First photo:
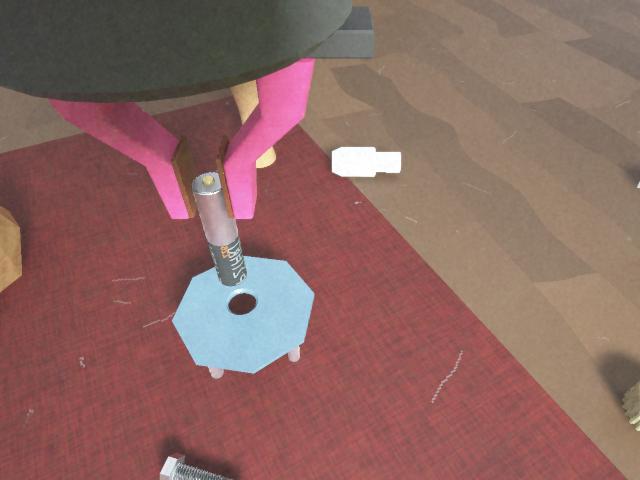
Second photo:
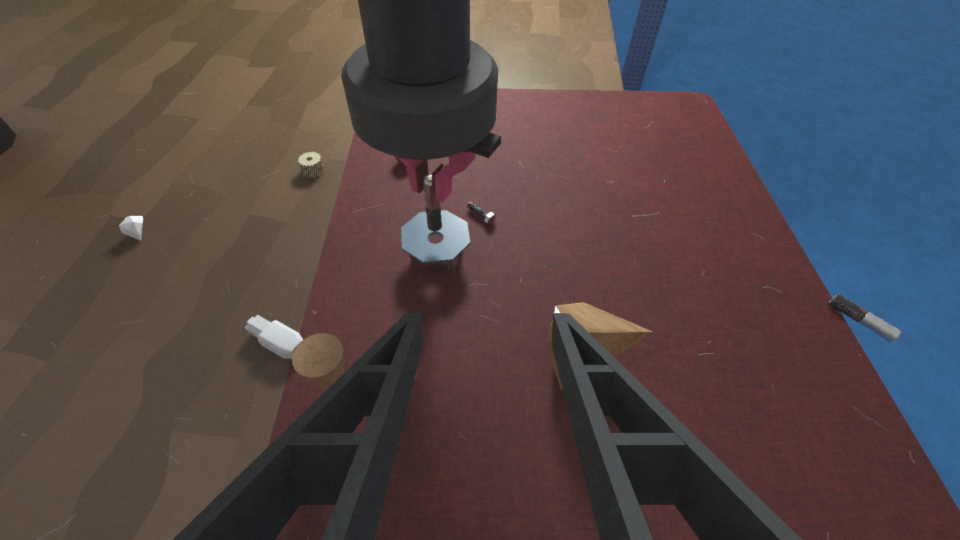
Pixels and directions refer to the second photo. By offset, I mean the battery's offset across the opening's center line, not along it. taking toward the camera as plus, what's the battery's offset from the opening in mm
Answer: +2.1 mm

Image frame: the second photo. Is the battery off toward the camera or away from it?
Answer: toward

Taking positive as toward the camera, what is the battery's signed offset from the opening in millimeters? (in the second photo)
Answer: +2.1 mm
